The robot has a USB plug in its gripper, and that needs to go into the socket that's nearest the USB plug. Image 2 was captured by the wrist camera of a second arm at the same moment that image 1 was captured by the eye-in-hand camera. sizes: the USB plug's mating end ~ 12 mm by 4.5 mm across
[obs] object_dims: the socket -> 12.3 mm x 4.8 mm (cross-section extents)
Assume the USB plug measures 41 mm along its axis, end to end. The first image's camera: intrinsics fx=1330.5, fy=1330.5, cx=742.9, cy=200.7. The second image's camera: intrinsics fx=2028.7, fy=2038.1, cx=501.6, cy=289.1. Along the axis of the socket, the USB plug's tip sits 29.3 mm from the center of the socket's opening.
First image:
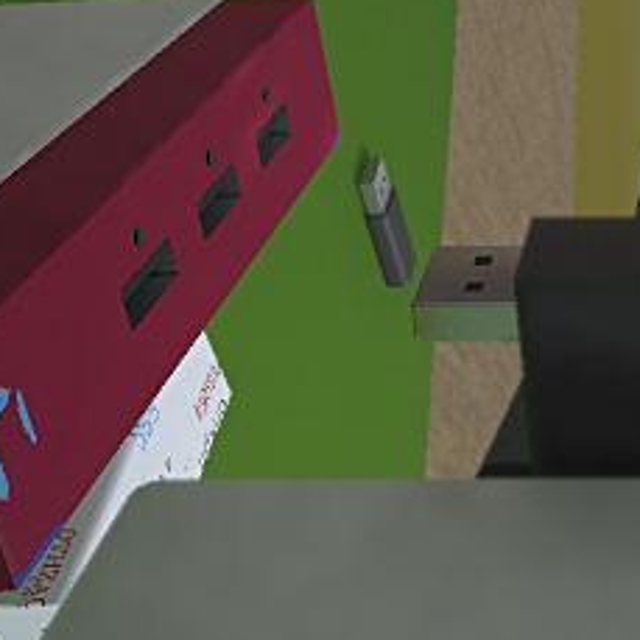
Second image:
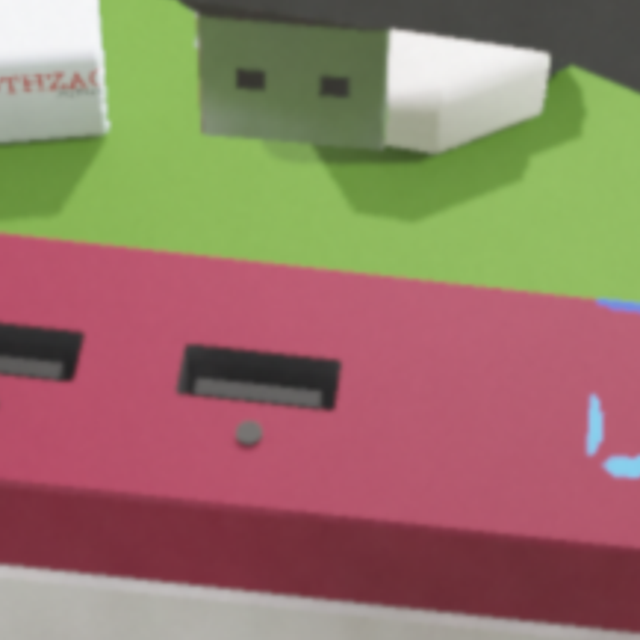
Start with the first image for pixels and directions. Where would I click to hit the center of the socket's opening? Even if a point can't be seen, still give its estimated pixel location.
[150, 282]
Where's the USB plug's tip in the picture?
[425, 292]
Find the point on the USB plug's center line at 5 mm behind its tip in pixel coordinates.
[474, 292]
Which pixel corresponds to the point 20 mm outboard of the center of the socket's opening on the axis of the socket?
[340, 273]
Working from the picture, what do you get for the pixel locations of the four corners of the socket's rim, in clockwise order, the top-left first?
[168, 234], [179, 274], [132, 332], [119, 291]
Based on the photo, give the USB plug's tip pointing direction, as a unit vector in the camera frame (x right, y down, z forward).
[-1.00, 0.00, 0.00]
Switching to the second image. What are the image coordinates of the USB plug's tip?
[295, 120]
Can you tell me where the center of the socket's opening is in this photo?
[259, 376]
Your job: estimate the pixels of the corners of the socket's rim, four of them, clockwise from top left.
[184, 342], [342, 359], [335, 412], [174, 394]
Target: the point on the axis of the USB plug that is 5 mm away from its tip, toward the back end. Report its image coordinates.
[296, 65]
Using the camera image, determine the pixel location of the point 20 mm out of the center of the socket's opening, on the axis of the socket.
[255, 217]
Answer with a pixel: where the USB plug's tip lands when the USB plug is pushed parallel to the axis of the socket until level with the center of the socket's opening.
[295, 367]
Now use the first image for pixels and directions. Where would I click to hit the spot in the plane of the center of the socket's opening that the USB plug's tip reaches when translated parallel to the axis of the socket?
[143, 304]
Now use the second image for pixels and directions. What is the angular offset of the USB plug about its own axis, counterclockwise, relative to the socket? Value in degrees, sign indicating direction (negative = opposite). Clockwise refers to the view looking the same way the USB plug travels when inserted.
2.2
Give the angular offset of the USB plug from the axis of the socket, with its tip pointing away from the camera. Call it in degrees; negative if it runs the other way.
-3.0
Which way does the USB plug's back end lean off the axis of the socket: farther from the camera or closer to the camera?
Farther
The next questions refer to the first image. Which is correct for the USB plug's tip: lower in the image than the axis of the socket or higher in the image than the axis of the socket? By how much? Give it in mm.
Lower, 2.3 mm
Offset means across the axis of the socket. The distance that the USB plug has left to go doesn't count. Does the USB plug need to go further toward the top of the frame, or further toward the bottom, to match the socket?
Further toward the top
